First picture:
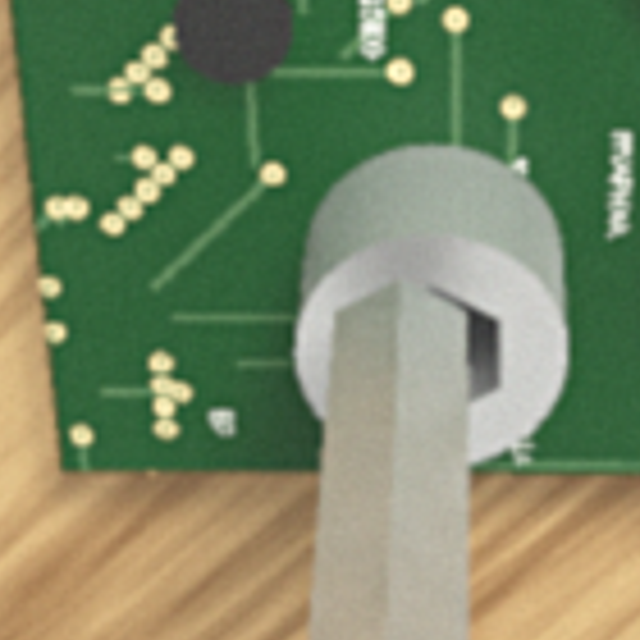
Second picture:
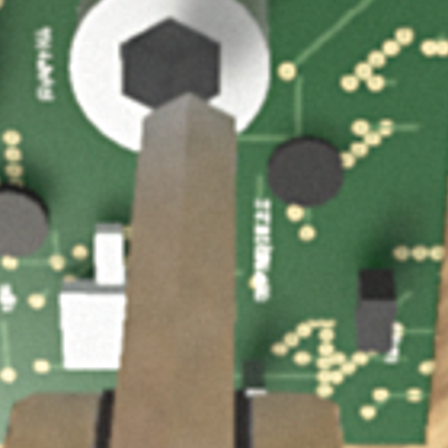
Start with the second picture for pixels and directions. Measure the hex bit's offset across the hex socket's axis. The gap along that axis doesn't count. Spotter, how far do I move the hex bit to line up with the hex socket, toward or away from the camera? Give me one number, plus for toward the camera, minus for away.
+4 mm
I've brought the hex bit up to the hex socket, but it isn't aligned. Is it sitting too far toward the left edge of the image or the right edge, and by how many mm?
The right edge, 2 mm
